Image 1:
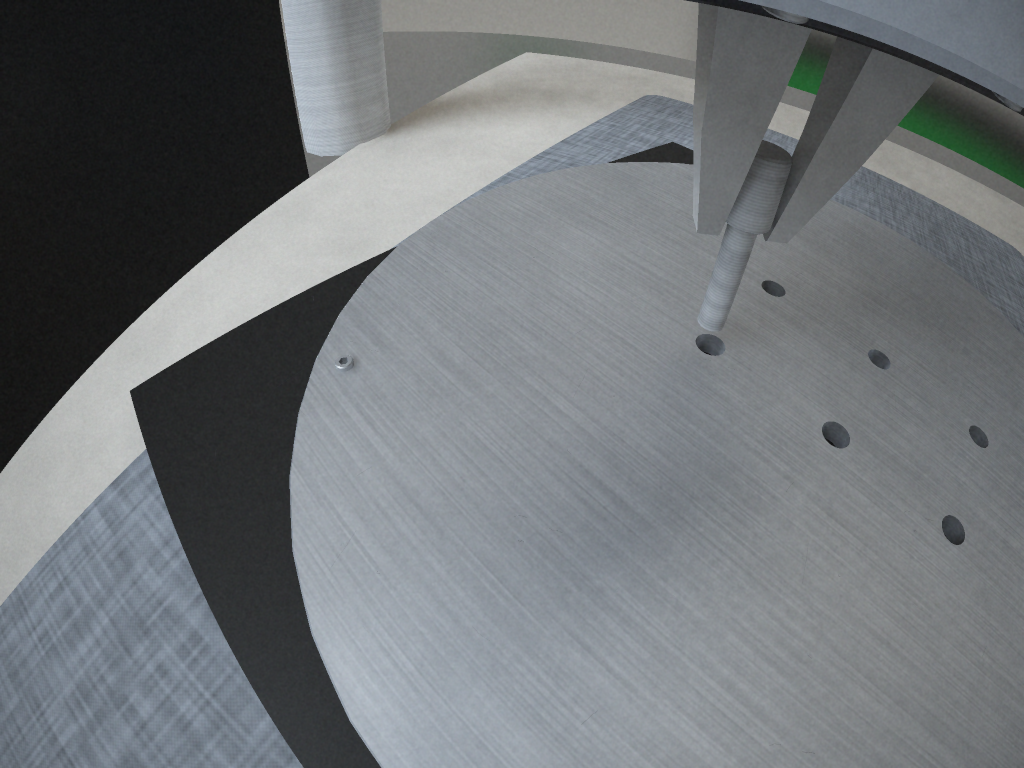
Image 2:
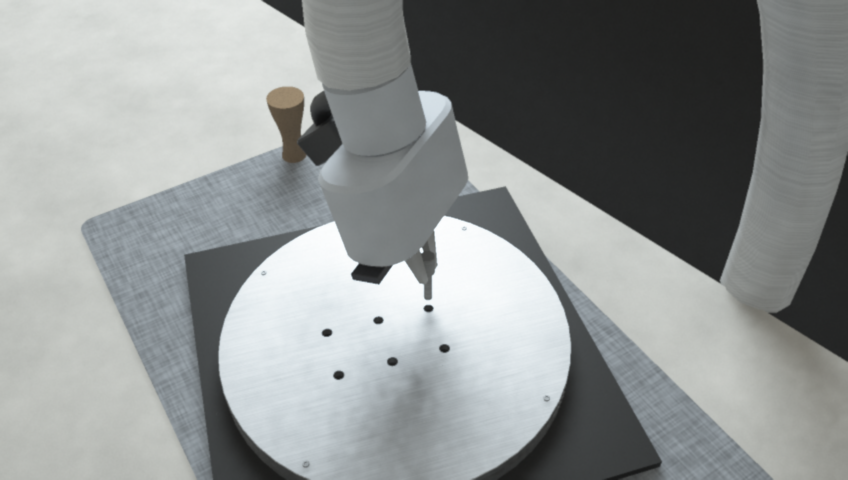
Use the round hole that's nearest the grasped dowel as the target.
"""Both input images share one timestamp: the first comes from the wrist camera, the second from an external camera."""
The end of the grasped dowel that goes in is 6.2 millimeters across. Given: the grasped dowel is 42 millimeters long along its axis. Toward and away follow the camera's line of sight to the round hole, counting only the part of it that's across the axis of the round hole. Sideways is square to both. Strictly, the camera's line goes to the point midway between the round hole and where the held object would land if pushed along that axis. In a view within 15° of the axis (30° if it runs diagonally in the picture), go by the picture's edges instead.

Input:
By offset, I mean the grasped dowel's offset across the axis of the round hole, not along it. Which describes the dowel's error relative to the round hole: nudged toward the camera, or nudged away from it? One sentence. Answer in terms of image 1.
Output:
It's nudged toward the camera.
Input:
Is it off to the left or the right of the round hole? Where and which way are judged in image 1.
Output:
left
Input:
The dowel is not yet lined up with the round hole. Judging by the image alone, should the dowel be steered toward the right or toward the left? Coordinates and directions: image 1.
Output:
Toward the right
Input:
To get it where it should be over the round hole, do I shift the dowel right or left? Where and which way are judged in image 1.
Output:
right
